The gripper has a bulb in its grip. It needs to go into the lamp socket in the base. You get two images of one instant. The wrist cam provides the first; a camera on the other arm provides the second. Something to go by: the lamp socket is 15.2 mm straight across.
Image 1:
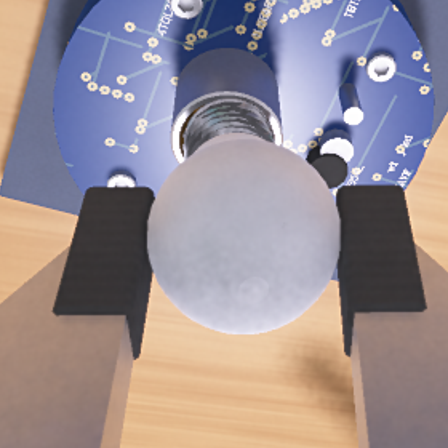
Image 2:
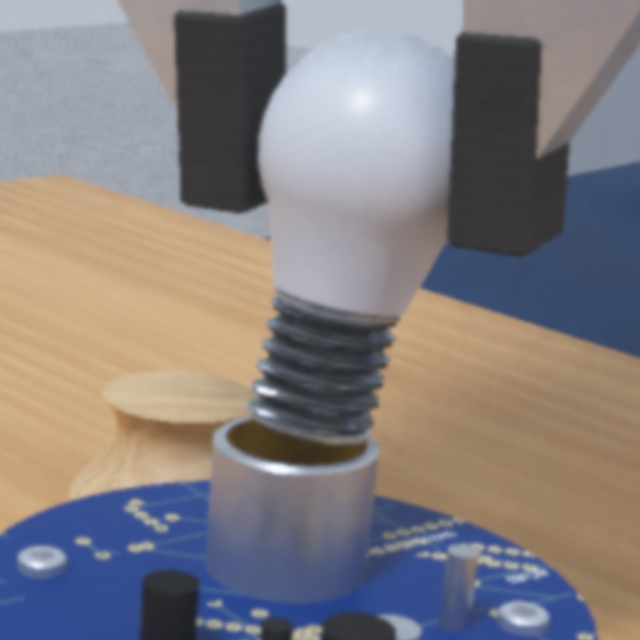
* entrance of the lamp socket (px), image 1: [227, 141]
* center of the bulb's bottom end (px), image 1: [228, 137]
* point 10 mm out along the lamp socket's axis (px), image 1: [226, 179]
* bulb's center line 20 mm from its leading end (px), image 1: [238, 199]
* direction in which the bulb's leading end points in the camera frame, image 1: [-0.15, -0.37, 0.92]
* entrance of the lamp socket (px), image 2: [296, 440]
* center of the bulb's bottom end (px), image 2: [307, 426]
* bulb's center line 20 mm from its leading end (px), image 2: [352, 240]
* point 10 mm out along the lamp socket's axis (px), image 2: [304, 349]
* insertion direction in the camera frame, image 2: [-0.05, 0.90, 0.44]
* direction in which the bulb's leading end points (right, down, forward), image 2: [-0.20, 0.91, 0.36]
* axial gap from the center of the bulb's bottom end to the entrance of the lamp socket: 1.3 mm
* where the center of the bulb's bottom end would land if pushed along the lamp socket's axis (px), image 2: [306, 437]
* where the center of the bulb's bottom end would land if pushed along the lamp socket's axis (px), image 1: [228, 133]
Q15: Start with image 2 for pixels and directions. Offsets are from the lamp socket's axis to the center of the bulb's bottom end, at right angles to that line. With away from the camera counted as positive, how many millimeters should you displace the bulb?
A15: -1.2 mm
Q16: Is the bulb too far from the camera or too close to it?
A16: Too far from the camera, by 1.2 mm.
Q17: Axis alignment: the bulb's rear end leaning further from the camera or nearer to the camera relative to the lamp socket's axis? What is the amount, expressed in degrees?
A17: 6° further
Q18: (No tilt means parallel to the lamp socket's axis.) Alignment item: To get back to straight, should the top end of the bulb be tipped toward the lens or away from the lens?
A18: The top end should be tipped 6° toward the lens.
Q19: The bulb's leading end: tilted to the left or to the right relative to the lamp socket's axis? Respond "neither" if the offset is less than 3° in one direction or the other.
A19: left
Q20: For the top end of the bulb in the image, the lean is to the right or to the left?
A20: right
